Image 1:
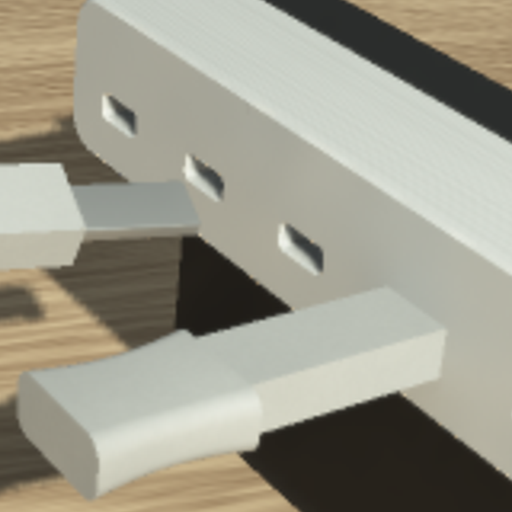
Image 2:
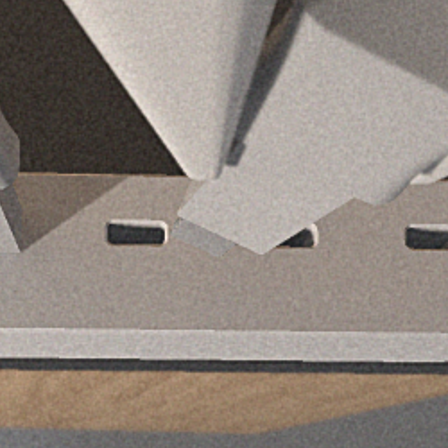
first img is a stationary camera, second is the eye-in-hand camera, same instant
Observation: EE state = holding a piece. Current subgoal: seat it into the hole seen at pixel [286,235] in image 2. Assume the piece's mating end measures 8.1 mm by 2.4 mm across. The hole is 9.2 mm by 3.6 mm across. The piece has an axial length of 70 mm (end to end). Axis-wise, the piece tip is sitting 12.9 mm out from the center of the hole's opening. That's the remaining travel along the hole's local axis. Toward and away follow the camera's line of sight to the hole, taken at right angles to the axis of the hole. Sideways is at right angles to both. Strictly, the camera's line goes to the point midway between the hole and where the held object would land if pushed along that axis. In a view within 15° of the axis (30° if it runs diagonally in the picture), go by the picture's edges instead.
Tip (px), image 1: (189, 207)
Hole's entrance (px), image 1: (203, 177)
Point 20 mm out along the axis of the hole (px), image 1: (85, 203)
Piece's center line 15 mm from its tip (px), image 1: (87, 212)
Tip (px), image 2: (197, 239)
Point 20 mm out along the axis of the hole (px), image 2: (312, 191)
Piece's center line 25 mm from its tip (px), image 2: (246, 195)
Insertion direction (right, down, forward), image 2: [-0.03, 0.20, 0.98]
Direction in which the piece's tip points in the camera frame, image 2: [-0.17, 0.11, 0.98]
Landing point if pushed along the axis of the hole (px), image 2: (191, 263)
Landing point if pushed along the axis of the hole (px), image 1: (267, 190)

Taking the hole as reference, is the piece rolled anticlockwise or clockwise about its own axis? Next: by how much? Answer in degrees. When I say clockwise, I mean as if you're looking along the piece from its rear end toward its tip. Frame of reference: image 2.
22.3 degrees clockwise

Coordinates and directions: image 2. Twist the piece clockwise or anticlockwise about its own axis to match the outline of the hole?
Anticlockwise

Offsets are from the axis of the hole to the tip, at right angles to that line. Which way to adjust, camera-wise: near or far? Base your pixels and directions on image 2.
Far.

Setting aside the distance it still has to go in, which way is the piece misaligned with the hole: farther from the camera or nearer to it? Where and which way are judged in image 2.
Nearer

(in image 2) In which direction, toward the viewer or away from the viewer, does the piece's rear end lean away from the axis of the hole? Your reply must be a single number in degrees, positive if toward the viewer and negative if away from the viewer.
1.4

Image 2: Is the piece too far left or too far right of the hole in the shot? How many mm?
Left, 12.1 mm

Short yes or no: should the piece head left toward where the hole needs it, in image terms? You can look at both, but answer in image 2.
No

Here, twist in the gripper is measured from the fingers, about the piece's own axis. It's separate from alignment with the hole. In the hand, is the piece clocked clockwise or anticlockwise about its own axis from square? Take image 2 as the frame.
Clockwise

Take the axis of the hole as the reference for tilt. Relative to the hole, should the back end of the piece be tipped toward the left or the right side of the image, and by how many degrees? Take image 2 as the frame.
Toward the left side, 9.8 degrees

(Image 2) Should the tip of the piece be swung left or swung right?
It should be swung right.

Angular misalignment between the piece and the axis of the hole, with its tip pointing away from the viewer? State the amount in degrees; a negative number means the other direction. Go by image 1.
-4.5

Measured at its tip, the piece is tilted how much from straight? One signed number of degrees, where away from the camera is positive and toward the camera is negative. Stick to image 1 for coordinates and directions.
-4.5°

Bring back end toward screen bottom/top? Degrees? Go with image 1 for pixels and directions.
Toward screen bottom, 8.8°
